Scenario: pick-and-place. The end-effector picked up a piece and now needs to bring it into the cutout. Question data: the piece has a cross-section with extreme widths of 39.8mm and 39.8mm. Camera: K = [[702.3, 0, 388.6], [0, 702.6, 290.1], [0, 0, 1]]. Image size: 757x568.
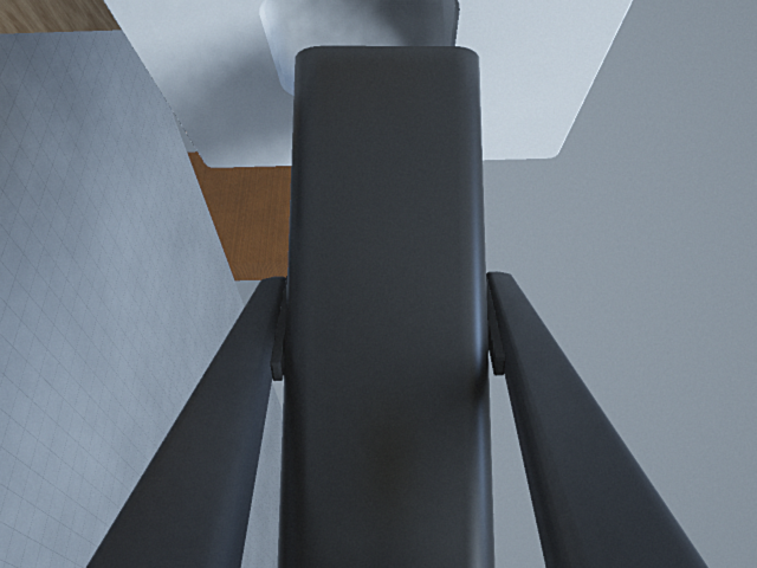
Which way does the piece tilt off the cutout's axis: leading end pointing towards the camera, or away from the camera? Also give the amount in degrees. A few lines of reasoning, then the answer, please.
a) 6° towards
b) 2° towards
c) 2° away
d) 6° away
If it were straight, the piece would be seen about 59° from end-on
It's seen about 61° from end-on
Its rear end leans 61 - 59 = 2° away from the camera, so its leading end points towards the camera
Answer: b

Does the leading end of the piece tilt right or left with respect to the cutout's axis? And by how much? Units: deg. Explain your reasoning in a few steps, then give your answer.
Leading end at [387, 93]
50 mm back along its center line: [387, 302]
If it were straight, that would be at [392, 300]
The difference has a component of 5.6 px left
At about 4.59 px/mm, that's 5.6 / 4.59 = 1.2 mm
Its rear end leans asin(1.2 / 50) = 1° that way, so its leading end points right
Answer: 1° right

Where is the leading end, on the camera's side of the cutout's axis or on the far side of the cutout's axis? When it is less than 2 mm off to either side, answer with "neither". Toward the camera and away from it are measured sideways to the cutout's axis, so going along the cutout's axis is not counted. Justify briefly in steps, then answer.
Leading end at [387, 93], cutout at [363, 50]
Gap along the axis ≈ 12.3 mm
Pushed straight in, it lands at [386, 47]
Its miss has a component of 2.0 px towards the camera
Scale that way ≈ 2.46 px/mm
Offset = 2.0 / 2.46 = 0.8 mm
Answer: neither
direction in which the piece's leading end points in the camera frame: [0.00, -0.97, 0.22]
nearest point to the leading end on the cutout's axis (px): [363, 95]
